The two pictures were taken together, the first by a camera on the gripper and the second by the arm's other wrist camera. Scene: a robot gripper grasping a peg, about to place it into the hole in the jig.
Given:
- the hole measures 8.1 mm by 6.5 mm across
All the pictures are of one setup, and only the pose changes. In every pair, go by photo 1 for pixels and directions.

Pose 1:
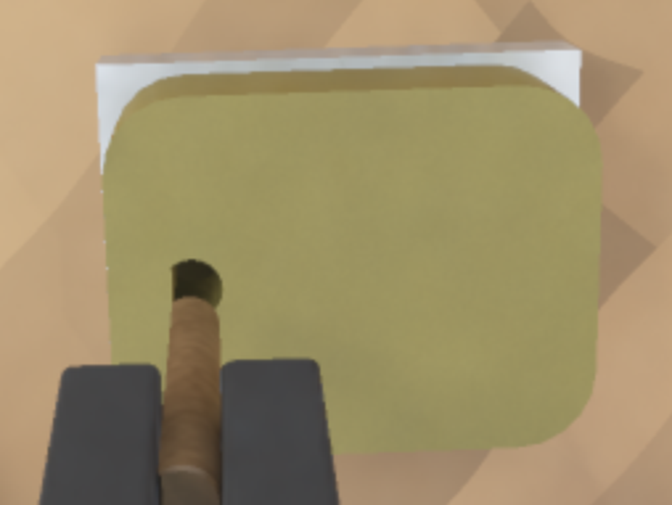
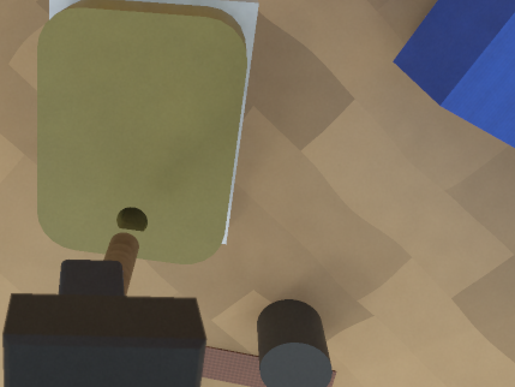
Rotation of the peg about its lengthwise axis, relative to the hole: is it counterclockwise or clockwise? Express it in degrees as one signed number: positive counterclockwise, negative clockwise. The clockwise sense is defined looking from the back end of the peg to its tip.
0
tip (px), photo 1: [190, 324]
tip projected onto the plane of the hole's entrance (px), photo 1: [191, 289]

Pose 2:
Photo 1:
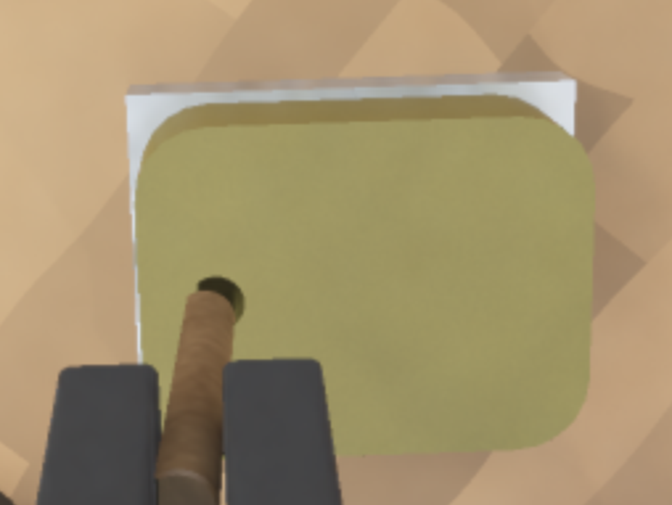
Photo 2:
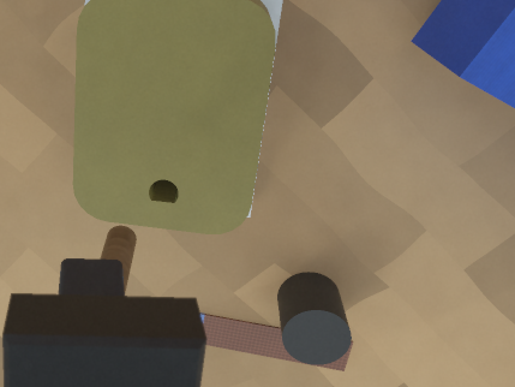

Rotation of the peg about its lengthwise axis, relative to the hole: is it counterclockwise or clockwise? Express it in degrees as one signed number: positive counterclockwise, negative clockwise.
0
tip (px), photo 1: [205, 317]
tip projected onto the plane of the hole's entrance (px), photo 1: [206, 253]

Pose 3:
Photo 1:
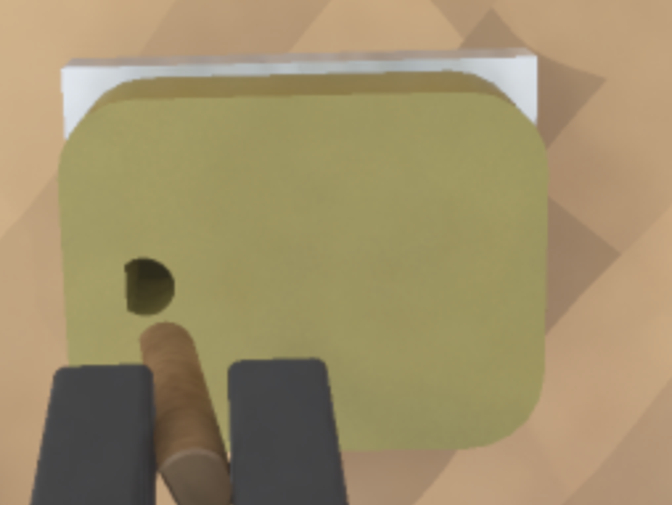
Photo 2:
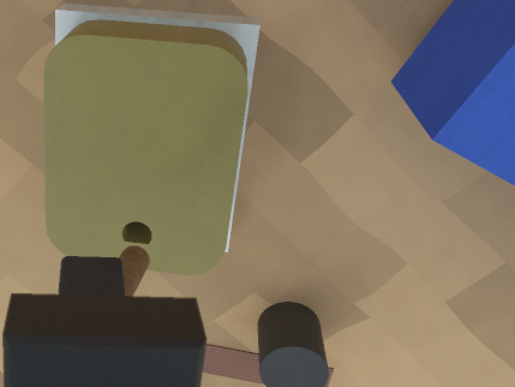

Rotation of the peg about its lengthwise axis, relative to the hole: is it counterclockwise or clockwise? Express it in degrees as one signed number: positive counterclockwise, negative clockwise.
25
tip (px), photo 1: [165, 350]
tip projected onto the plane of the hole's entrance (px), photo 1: [176, 300]

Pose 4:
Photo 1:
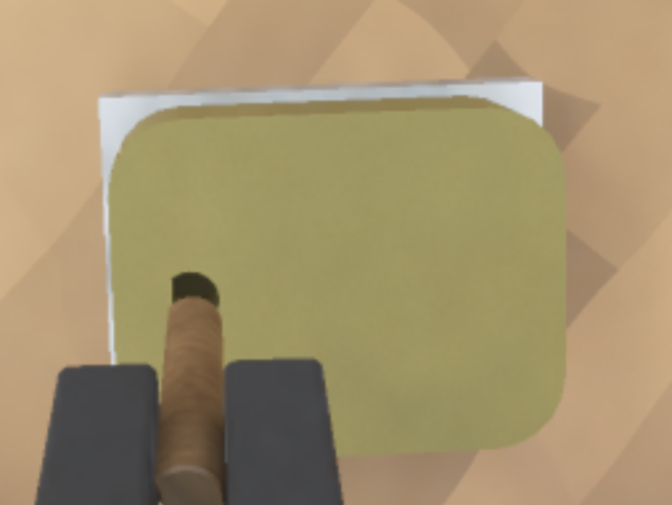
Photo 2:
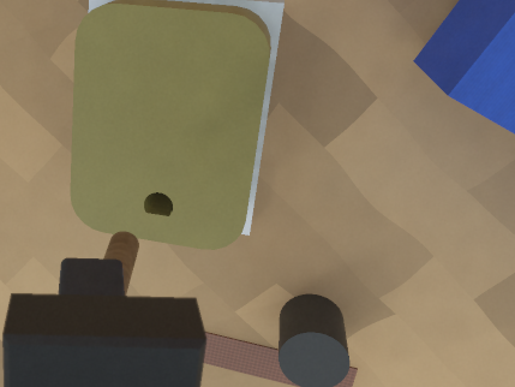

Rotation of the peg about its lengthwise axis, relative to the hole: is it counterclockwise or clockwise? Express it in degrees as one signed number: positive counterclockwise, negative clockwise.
17
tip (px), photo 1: [192, 324]
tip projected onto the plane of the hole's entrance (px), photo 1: [190, 275]

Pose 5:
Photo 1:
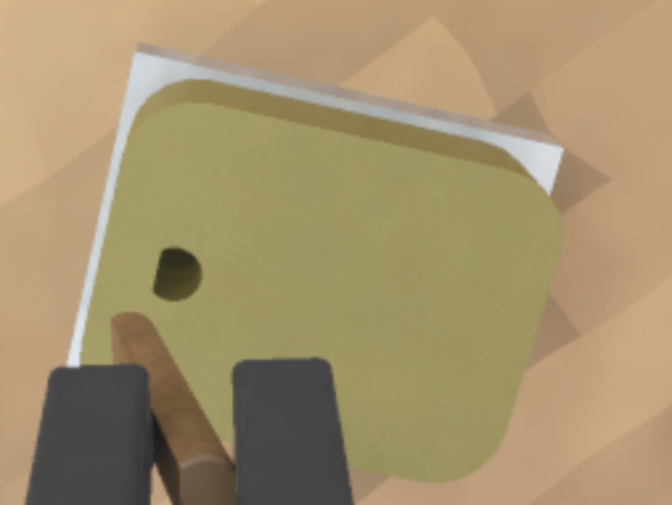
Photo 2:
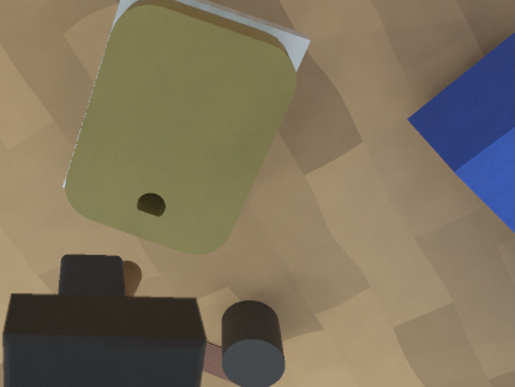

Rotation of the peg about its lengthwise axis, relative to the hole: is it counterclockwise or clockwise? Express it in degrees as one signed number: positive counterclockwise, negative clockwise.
15
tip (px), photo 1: [127, 339]
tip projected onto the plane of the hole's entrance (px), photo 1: [141, 258]
